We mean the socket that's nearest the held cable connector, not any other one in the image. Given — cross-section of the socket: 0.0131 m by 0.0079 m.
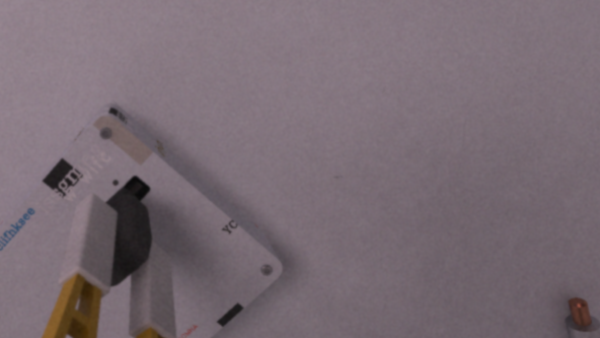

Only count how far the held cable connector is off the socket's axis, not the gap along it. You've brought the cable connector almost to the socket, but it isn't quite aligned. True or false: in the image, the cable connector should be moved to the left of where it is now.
False
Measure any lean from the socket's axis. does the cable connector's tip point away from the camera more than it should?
no
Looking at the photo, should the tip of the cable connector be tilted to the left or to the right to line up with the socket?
To the right.
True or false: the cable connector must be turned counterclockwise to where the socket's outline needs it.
True
